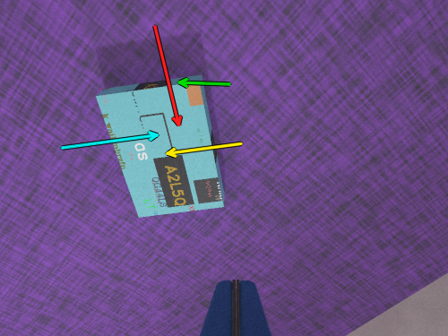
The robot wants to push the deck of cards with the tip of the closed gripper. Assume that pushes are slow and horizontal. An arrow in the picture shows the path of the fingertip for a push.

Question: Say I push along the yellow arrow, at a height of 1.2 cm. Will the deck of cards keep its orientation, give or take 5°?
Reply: Yes.

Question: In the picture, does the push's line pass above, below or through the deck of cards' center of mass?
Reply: Through it

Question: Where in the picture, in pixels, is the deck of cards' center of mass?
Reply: [167, 151]

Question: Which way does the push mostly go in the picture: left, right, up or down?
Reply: left
